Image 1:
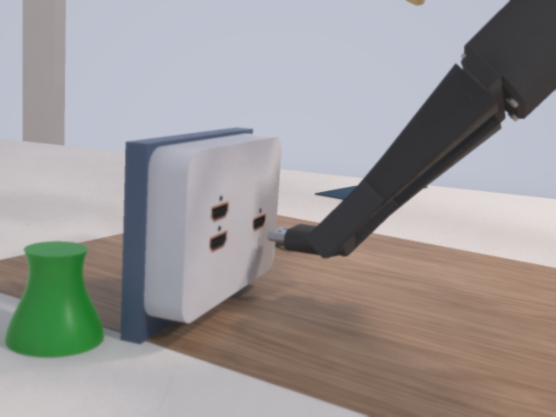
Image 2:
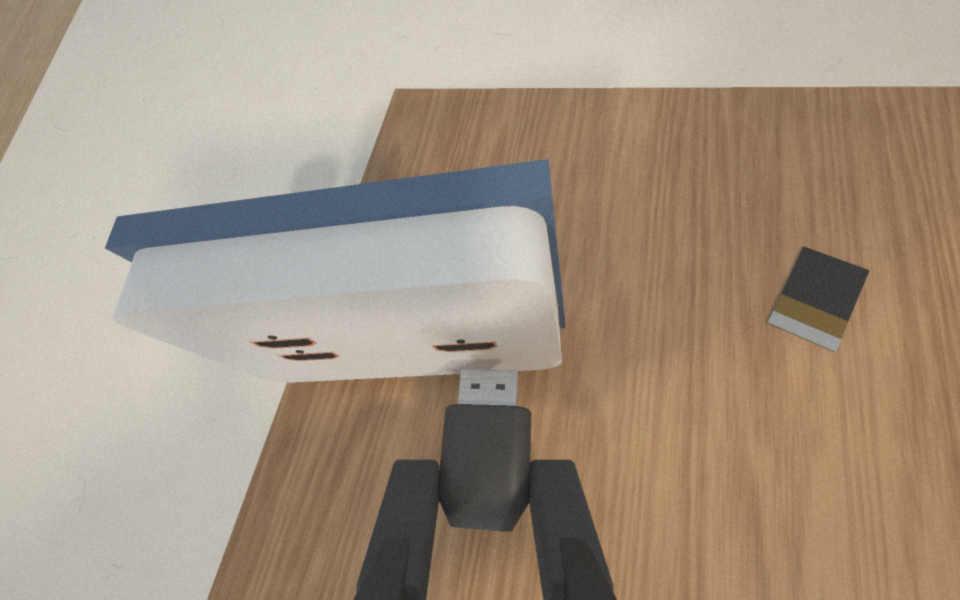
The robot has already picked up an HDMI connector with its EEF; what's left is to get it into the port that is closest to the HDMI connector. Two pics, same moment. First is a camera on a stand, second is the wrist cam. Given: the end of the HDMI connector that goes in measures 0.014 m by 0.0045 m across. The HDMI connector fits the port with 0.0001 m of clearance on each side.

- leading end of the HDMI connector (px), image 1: x=273, y=233
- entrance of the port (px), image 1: x=259, y=222
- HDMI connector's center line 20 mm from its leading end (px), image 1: x=316, y=240
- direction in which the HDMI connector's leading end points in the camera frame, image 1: [-0.91, -0.12, 0.39]
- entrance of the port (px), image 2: x=465, y=347
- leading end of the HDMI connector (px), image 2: x=490, y=371
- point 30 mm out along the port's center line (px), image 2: x=464, y=478
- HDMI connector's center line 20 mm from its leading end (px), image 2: x=485, y=456
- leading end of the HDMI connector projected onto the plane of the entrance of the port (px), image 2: x=490, y=352
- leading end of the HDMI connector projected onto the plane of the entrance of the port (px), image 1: x=262, y=232
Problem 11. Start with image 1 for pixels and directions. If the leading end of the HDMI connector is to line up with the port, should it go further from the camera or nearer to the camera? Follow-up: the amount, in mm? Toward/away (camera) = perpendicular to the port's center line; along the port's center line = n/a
6.2 mm nearer
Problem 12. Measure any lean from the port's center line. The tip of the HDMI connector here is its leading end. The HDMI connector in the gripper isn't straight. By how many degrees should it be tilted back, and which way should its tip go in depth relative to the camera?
4°, tip toward the camera
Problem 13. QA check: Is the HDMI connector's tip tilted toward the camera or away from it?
The tip is tilted 4° away from the camera.
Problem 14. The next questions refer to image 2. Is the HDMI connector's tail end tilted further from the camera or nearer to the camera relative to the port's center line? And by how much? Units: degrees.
0°
